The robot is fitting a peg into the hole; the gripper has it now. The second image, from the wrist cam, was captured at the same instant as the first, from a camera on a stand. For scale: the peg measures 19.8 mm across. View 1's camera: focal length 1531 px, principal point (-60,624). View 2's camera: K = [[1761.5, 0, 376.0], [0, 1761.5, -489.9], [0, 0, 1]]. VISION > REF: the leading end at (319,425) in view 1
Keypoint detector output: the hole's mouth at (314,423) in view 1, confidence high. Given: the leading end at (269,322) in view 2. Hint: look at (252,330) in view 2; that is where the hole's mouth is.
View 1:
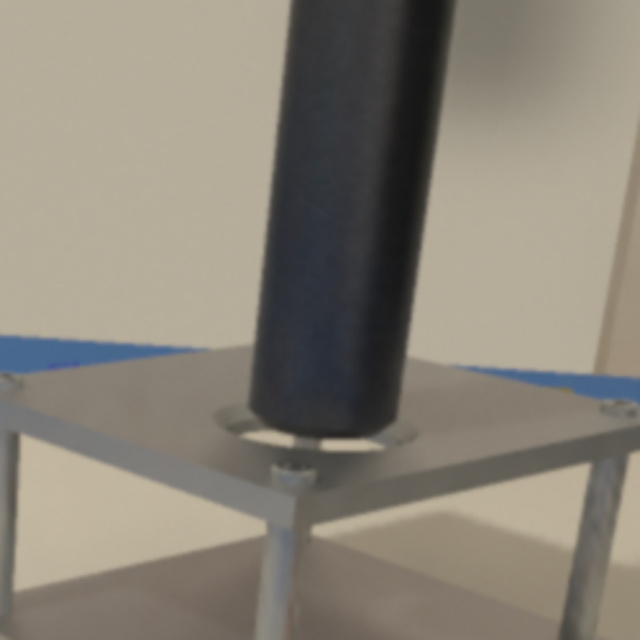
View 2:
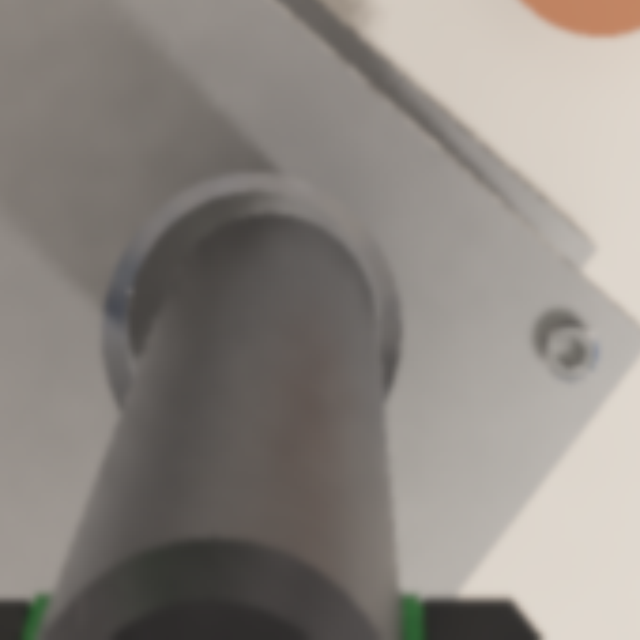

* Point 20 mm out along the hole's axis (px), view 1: (331,274)
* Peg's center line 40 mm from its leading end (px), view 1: (358,113)
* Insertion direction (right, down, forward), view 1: [-0.02, 0.93, 0.37]
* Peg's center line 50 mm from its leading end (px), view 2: (240,535)
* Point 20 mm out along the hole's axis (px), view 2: (239,400)
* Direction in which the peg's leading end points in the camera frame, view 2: [-0.02, 0.18, 0.98]
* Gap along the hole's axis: 0 mm
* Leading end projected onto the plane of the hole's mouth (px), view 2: (269,321)
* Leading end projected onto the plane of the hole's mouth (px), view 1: (319,427)
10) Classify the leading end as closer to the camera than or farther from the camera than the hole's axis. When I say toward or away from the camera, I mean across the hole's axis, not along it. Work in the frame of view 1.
Closer
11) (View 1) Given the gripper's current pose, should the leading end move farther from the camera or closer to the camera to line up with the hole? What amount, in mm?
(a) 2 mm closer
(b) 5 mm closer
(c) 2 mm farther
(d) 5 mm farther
c
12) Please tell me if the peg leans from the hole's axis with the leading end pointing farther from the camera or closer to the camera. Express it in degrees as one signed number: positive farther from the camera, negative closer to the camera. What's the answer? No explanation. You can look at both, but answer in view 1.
0
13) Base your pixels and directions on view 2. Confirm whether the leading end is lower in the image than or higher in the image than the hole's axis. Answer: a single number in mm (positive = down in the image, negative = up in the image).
-1
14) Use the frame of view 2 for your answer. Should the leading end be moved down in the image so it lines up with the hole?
Yes
